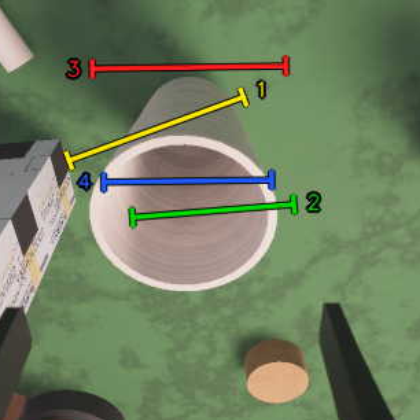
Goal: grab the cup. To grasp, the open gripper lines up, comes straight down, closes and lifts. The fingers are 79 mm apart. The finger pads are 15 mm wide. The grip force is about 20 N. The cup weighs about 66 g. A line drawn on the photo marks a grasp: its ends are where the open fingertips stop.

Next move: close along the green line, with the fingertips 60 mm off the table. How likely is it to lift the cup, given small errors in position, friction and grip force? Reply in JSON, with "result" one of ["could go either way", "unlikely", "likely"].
{"result": "unlikely"}
